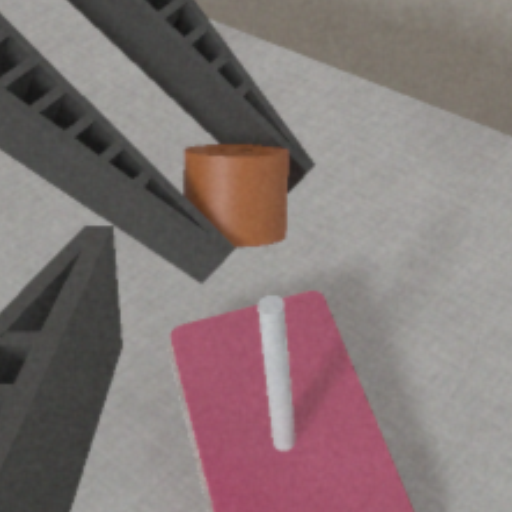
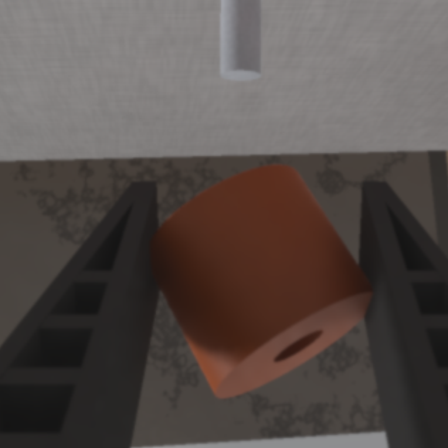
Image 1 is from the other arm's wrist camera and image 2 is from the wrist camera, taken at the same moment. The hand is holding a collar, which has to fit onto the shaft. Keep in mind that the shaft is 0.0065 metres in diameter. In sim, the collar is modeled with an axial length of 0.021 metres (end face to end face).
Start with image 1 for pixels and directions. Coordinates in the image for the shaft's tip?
(271, 304)
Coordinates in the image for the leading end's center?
(235, 236)
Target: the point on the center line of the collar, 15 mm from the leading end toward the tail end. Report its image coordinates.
(236, 174)
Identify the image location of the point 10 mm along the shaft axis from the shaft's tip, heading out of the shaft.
(268, 278)
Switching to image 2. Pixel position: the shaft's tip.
(240, 75)
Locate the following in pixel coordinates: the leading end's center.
(223, 217)
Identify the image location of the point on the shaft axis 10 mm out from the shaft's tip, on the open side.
(240, 138)
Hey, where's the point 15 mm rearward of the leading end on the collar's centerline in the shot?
(275, 307)
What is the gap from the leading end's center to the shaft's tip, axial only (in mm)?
22.8 mm
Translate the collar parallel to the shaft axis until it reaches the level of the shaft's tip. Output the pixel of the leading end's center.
(224, 63)
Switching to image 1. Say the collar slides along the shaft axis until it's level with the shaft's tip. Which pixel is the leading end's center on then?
(242, 299)
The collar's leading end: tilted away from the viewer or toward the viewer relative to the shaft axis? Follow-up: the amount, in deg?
Toward, 33 deg
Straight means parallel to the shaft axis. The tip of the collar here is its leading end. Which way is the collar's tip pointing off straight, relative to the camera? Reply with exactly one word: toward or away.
toward
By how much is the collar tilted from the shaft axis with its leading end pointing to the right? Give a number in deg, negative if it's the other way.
-7
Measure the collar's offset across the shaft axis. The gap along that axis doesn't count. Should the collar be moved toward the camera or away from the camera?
toward the camera
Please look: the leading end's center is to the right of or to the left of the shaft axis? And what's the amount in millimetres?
Left, 7.0 mm
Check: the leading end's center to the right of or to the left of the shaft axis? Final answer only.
Left
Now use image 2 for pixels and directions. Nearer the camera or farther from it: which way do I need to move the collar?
Farther from it.
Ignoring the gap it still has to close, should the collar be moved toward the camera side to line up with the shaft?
No
